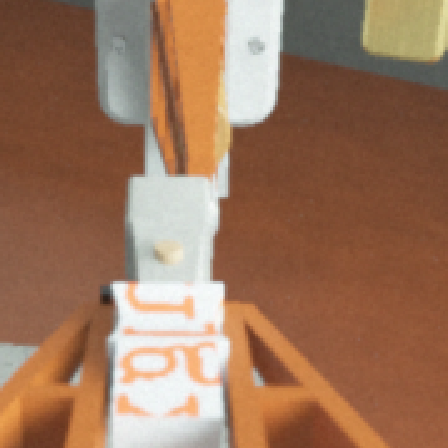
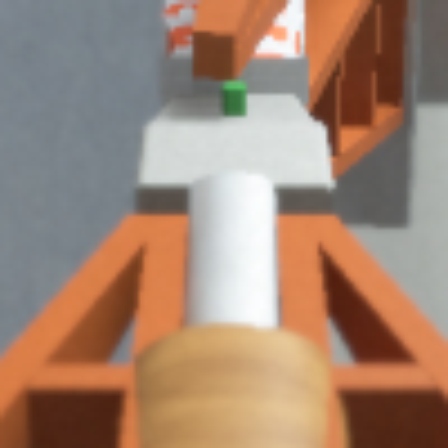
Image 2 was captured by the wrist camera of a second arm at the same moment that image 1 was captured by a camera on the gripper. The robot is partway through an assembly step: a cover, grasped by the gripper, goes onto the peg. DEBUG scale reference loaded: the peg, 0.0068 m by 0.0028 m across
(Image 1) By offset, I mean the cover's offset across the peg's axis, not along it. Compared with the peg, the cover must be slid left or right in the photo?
Right
